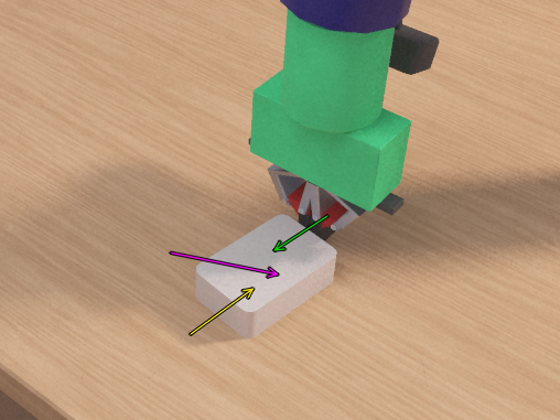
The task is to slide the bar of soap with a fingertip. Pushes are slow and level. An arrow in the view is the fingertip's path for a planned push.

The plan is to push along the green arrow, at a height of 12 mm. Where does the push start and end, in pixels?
From (327, 216) to (274, 250)

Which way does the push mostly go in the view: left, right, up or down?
left

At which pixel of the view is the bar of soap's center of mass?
(266, 273)

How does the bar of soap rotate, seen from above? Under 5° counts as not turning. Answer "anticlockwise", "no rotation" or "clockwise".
anticlockwise
